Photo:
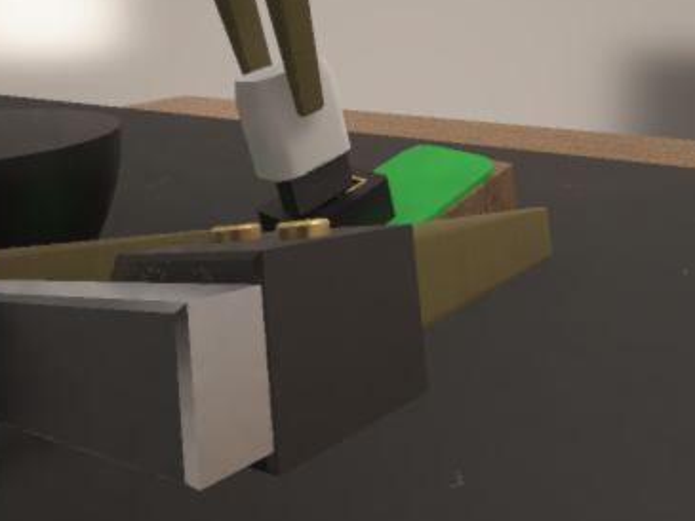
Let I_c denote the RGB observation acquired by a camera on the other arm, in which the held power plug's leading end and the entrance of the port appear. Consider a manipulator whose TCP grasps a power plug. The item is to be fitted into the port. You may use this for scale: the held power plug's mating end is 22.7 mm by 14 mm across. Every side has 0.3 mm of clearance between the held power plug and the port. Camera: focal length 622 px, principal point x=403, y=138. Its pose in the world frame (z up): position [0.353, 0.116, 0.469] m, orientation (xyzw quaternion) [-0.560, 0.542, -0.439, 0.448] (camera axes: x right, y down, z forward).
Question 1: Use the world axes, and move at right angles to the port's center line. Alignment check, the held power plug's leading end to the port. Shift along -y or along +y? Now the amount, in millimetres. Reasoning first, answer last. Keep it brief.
Move right ≈ 2.9 mm, along [0.23, -0.95, 0.22]
Move farther from the camera ≈ 4.9 mm, along [0.95, 0.27, 0.15]
y: 2.9 × -0.95 + 4.9 × 0.27 = -1.4 mm
Final answer: -y, 1.4 mm

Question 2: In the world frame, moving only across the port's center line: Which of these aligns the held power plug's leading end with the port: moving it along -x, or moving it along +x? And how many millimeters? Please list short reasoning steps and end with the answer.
Move right ≈ 2.9 mm, along [0.23, -0.95, 0.22]
Move farther from the camera ≈ 4.9 mm, along [0.95, 0.27, 0.15]
x: 2.9 × 0.23 + 4.9 × 0.95 = 5.3 mm
Final answer: +x, 5.3 mm

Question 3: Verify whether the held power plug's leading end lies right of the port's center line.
No

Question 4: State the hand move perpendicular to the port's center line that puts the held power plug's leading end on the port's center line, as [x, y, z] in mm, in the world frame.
[5.3, -1.5, 1.4]

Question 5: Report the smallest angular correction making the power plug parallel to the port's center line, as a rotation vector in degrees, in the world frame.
[1, -4, 1]

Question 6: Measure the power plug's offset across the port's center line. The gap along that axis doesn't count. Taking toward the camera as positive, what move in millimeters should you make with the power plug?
-4.9 mm

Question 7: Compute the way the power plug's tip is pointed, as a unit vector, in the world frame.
[0.12, -0.20, -0.97]

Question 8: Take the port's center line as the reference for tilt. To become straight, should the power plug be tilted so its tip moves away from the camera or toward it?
It should be tilted so its tip moves away from the camera.

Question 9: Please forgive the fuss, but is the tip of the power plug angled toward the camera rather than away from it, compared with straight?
Yes

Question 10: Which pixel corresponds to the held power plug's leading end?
x=314, y=197

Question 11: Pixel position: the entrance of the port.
x=322, y=192

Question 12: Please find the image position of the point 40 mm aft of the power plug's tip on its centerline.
x=282, y=76

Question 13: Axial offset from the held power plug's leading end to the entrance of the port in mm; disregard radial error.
1.7 mm

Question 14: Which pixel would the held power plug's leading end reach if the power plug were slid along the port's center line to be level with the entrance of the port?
x=315, y=201

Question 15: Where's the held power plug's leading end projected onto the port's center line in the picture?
x=321, y=188
